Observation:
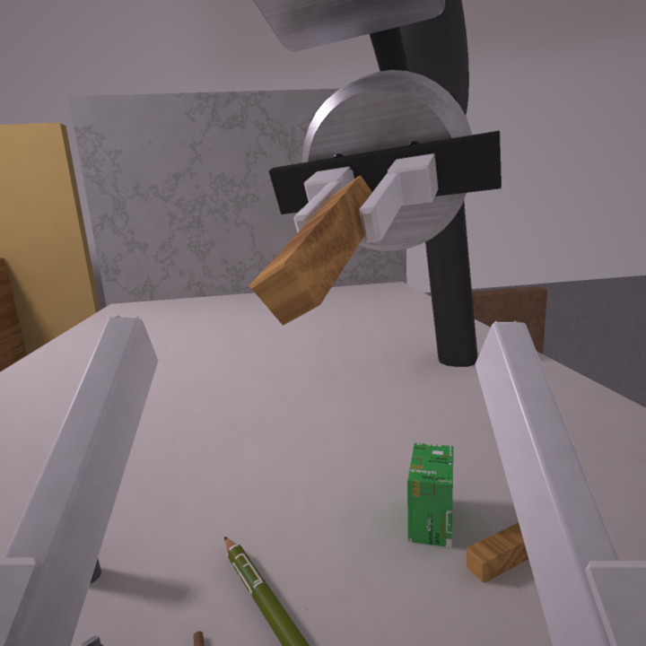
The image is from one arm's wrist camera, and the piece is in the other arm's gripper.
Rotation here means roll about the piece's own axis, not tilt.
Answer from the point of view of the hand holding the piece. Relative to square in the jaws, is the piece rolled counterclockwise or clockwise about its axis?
clockwise
